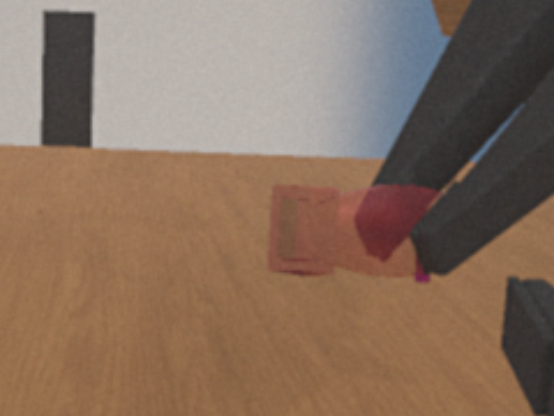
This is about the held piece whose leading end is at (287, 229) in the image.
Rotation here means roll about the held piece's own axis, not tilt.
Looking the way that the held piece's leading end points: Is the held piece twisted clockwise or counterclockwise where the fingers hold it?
Clockwise
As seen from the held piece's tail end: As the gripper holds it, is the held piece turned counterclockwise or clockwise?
Clockwise
